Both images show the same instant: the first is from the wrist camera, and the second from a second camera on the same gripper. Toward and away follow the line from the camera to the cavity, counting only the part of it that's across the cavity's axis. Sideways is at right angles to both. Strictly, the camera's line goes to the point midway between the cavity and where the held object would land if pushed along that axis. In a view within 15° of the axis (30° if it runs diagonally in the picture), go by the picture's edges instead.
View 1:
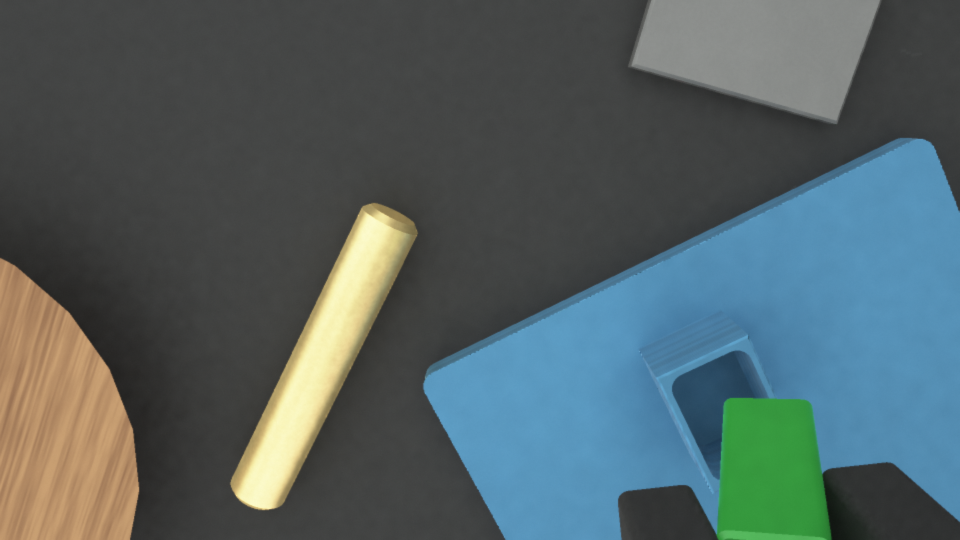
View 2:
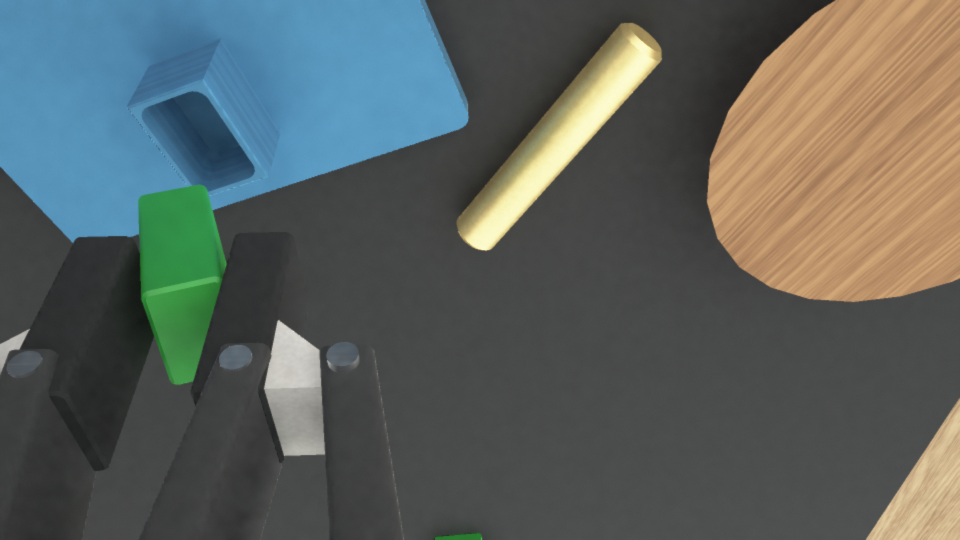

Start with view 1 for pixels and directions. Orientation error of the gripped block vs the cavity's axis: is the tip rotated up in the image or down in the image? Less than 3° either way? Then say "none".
up
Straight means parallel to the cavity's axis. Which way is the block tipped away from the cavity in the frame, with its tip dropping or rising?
rising
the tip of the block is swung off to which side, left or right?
right
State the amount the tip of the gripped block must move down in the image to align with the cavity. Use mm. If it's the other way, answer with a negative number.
4.1
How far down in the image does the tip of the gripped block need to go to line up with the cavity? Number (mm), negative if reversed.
4.1
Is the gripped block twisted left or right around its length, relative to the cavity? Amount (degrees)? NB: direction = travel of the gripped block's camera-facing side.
right, 20°
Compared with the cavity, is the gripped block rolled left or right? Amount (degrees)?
right, 20°
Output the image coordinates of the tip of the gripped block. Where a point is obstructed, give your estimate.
(768, 454)
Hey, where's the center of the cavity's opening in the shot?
(730, 416)
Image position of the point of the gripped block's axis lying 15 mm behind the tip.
(771, 515)
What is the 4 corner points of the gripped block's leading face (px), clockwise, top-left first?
(727, 399), (807, 401), (809, 509), (733, 504)
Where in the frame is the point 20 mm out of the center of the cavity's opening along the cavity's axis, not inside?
(768, 465)
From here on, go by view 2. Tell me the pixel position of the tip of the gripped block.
(184, 232)
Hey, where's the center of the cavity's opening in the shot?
(199, 144)
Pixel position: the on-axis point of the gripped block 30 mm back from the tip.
(195, 325)
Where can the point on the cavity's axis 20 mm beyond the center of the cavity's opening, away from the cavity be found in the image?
(177, 201)
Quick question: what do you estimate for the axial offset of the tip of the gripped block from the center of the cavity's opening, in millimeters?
24.6 mm
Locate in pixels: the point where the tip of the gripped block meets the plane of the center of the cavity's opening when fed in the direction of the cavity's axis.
(210, 160)
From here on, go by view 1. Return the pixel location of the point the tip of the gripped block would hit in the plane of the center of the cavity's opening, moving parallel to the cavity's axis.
(722, 396)
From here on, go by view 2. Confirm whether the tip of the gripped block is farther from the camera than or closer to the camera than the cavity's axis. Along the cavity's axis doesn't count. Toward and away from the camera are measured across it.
farther
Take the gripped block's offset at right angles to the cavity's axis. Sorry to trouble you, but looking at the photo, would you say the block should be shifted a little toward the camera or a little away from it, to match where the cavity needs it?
toward
